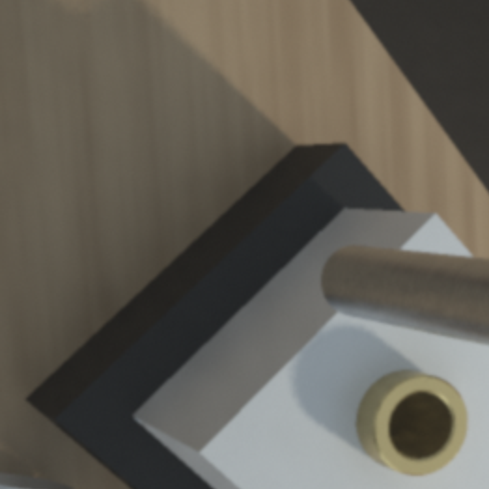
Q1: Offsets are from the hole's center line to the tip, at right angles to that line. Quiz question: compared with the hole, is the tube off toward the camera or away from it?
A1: Toward it

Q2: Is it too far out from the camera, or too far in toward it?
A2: Too far in toward the camera, 32.8 mm.

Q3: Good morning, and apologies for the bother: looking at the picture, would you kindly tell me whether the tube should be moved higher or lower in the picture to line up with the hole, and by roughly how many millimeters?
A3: Lower, by 18.6 mm

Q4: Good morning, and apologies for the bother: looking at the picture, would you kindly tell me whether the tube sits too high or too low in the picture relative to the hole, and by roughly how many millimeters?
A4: Too high, by 18.6 mm

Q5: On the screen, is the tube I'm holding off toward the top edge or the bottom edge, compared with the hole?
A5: top
